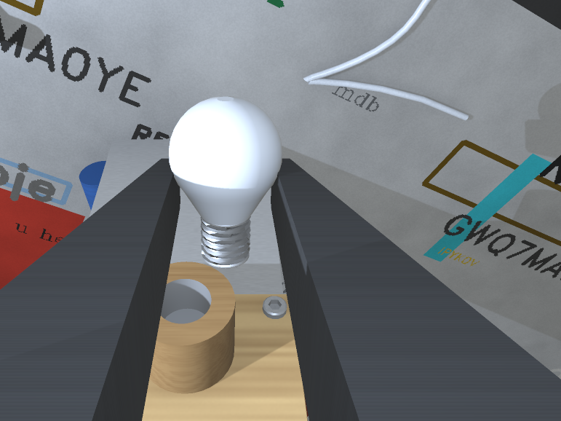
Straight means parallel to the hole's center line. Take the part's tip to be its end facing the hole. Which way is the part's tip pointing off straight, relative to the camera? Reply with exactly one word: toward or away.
toward

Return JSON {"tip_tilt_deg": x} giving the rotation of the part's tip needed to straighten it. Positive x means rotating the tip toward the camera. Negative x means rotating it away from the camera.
{"tip_tilt_deg": -13}

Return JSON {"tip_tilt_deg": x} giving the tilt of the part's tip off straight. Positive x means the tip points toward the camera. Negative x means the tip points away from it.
{"tip_tilt_deg": 13}

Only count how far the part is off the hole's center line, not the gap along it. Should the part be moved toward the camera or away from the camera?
toward the camera

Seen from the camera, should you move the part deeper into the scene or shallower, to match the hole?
Shallower

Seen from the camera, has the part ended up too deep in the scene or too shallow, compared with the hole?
Too deep

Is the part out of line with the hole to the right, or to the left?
right

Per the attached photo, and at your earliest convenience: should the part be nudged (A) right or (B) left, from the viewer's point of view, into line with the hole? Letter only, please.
B
